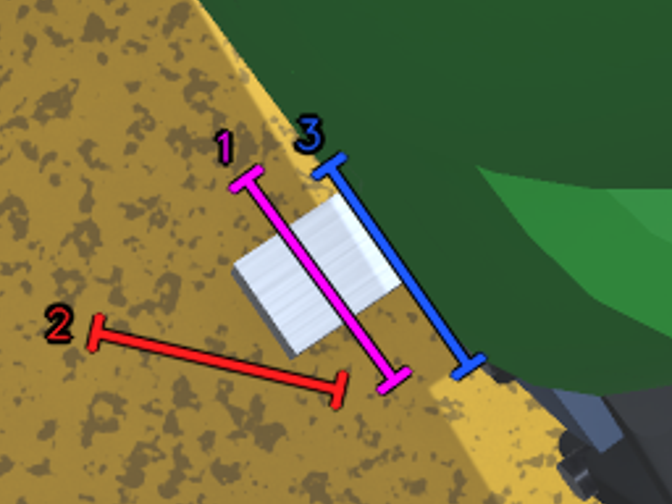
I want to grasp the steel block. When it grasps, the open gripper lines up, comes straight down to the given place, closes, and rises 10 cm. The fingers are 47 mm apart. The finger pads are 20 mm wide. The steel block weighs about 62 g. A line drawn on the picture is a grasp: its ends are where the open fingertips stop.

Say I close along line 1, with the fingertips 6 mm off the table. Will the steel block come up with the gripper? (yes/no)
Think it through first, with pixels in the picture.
Open fingertips: [246, 179] and [394, 380]
Way in: clear.
The fingers overlap it by 9 mm from their tips.
Width at the pads: 19 mm
Once gripped, the pads press on it head-on.
Weight: about 62 g
Center of mass: [323, 272], 1 mm horizontally from the middle of where it's gripped
The pads can hold that.
Answer: yes
